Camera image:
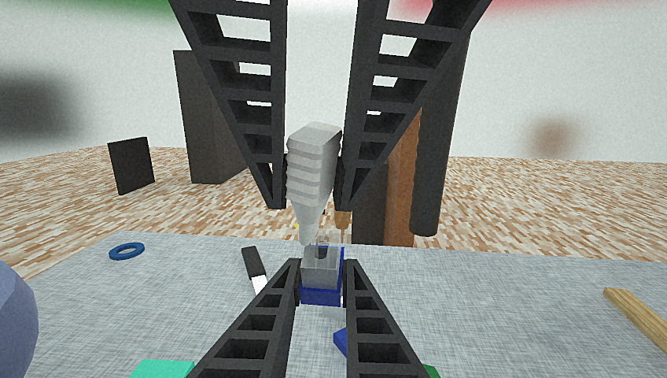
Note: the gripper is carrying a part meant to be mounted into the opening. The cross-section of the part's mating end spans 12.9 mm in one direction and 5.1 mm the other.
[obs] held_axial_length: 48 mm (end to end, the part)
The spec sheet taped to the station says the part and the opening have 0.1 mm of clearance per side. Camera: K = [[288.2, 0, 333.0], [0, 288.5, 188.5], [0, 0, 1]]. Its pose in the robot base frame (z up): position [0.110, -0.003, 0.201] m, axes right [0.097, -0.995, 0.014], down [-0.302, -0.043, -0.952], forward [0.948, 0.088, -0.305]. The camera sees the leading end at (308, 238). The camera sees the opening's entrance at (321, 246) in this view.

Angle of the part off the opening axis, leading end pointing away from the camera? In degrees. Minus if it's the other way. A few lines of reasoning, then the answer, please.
If it were straight, the part would be seen about 44° from end-on
It's seen about 48° from end-on
Its back end leans 48 - 44 = 4° farther from the camera, so its leading end points closer to the camera
So: -4
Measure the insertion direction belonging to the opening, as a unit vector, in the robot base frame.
[0.33, 0.00, -0.94]
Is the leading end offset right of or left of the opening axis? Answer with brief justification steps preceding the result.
Leading end at (308, 238), opening at (321, 246)
Gap along the axis ≈ 1.1 mm
Pushed straight in, it lands at (308, 239)
Its miss has a component of 12.7 px left
Scale that way ≈ 2.34 px/mm
Offset = 12.7 / 2.34 = 5.4 mm
So: Left
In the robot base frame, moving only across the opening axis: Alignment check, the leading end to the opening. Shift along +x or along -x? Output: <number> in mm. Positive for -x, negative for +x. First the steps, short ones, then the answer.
Move right ≈ 5.4 mm, along [0.20, -0.98, 0.07]
Move farther from the camera ≈ -4.6 mm, along [0.92, 0.21, 0.33]
x: 5.4 × 0.2 + -4.6 × 0.92 = -3.2 mm
So: 3.2
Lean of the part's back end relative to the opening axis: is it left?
No
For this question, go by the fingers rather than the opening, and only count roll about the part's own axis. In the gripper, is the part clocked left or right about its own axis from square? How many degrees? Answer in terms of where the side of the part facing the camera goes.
27 deg left
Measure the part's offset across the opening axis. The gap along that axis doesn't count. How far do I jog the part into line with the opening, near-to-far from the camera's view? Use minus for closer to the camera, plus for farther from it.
-4.6 mm
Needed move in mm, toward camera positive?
4.6 mm
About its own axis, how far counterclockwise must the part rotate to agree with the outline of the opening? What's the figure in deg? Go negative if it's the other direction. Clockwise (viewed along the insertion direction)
16
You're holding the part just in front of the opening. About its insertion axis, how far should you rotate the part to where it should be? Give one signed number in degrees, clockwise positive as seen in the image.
-16°
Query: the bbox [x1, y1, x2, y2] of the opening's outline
[314, 235, 329, 258]
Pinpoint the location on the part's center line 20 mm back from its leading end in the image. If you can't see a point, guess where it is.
(311, 199)
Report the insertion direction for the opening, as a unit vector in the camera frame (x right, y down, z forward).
[0.02, 0.80, 0.60]
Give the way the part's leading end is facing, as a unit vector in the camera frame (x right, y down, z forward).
[-0.11, 0.84, 0.53]
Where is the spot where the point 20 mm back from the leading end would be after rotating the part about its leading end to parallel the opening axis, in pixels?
(304, 202)
